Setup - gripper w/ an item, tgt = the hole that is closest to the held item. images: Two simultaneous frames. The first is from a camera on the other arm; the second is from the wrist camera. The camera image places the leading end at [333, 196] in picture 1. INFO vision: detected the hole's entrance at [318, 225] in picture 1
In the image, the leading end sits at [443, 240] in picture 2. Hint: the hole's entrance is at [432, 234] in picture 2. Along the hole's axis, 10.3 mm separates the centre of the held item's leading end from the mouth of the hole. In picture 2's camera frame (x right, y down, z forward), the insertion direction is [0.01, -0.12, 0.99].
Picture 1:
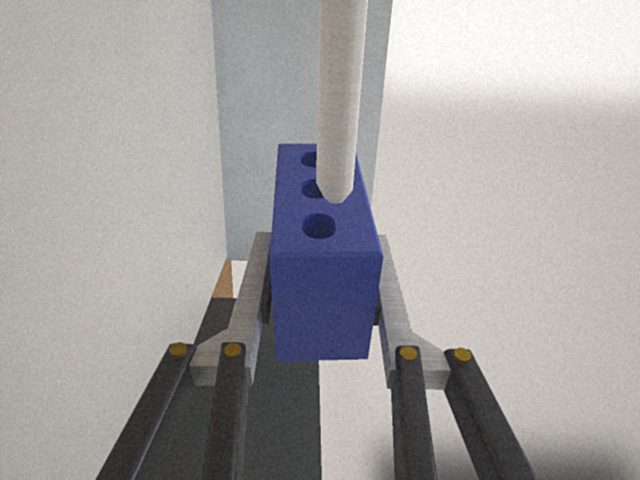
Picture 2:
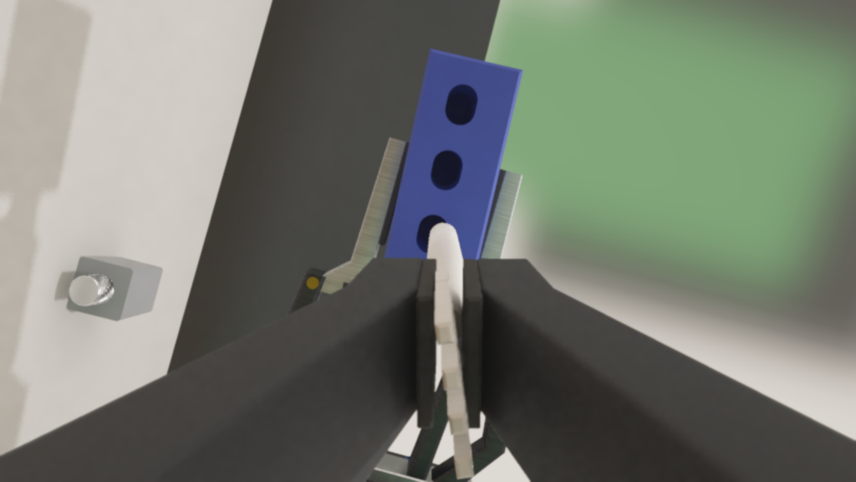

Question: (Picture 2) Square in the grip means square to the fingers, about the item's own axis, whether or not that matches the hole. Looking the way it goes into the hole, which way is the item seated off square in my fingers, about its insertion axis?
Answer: Counterclockwise

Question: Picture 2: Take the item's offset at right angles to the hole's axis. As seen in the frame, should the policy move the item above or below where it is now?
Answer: Above

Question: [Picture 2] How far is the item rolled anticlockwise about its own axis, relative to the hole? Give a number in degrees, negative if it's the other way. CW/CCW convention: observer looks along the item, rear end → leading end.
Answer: 21

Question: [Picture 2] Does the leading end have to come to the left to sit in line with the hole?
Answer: yes

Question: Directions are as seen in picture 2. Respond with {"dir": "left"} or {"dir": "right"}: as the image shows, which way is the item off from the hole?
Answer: {"dir": "right"}
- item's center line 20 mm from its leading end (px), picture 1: [336, 131]
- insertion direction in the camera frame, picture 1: [-0.02, 0.79, 0.61]
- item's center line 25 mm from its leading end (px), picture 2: [444, 250]
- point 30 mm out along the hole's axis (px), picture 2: [431, 244]
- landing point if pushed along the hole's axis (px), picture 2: [443, 237]
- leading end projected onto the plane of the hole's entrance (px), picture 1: [332, 225]
